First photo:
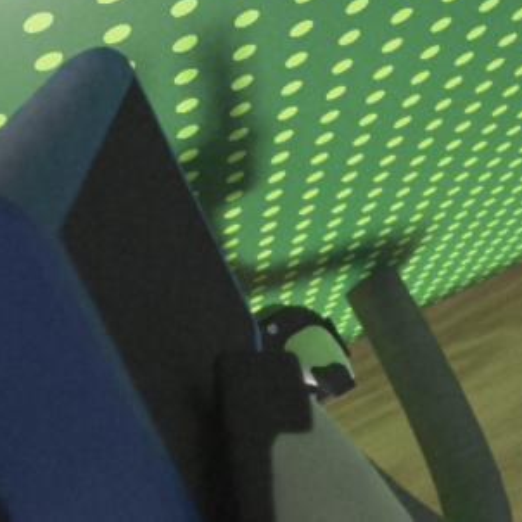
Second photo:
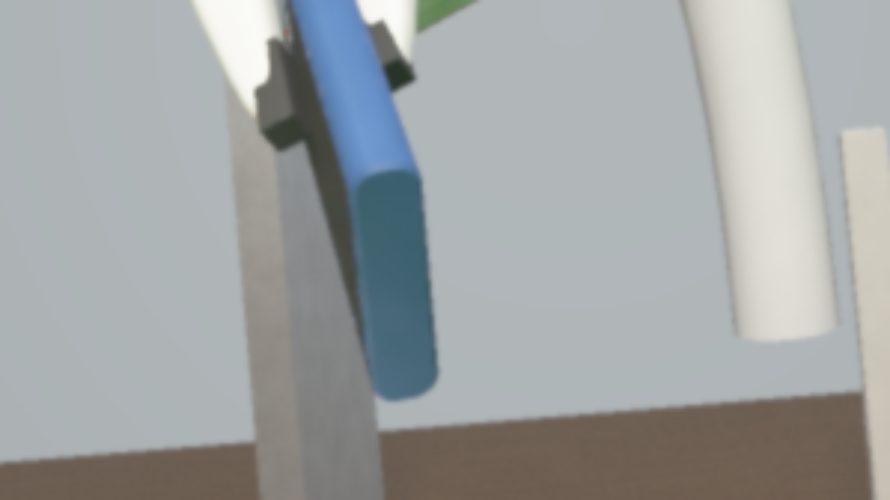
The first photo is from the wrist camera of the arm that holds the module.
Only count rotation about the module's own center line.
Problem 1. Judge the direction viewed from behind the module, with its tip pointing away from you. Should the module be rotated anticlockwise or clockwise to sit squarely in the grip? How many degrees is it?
clockwise, 25.3°
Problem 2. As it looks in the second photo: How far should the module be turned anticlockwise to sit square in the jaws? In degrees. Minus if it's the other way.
25.3
